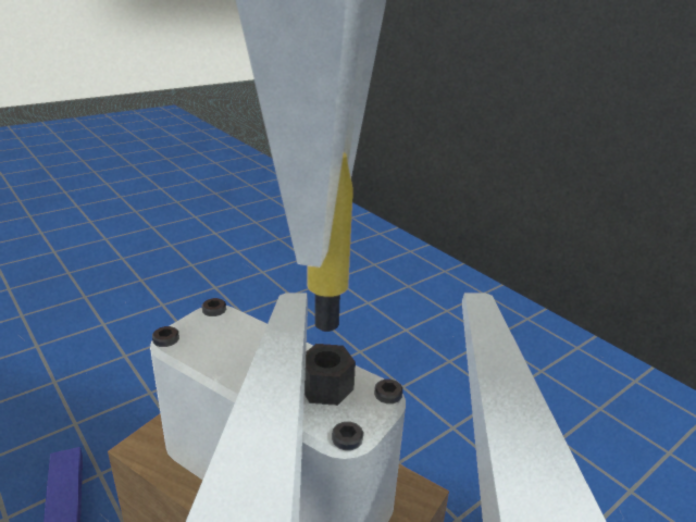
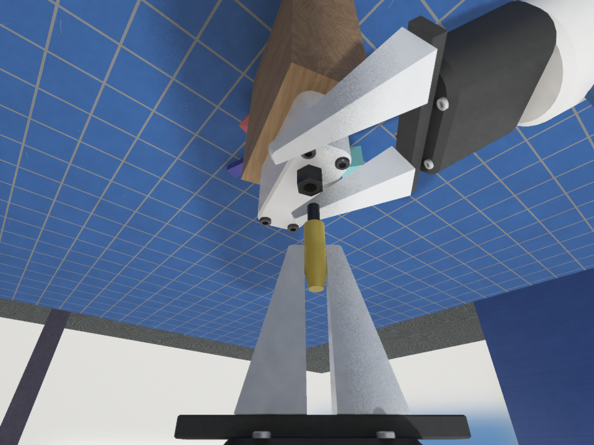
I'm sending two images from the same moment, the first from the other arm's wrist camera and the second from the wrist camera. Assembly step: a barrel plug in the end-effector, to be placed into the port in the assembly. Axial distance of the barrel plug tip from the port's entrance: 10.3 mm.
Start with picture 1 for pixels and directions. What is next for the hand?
Shift the barrel plug 1.1 mm farther from the camera. Then push it straight in.
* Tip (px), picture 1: x=326, y=326
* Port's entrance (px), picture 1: x=327, y=359
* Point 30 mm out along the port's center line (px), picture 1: x=330, y=247
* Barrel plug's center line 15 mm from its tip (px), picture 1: x=328, y=269
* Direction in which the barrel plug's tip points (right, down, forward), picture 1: [-0.05, 0.88, 0.48]
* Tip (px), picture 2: x=313, y=205
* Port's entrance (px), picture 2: x=310, y=187
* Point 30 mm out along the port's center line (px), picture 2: x=311, y=242
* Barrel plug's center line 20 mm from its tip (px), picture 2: x=314, y=243
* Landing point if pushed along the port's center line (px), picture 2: x=312, y=187
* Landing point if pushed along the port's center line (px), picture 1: x=325, y=362
